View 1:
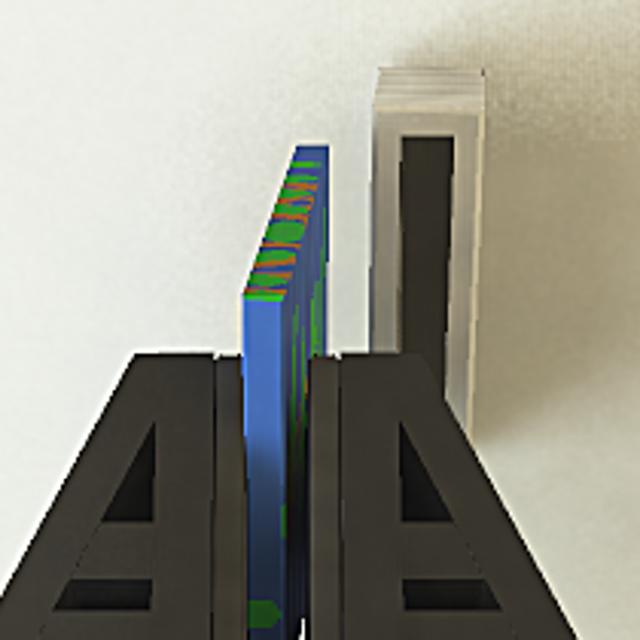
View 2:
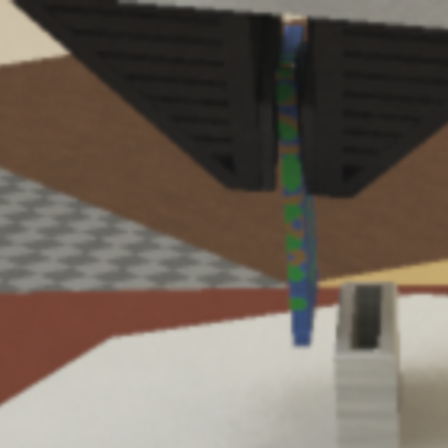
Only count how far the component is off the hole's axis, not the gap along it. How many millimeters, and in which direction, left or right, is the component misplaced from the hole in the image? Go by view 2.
7.3 mm, left
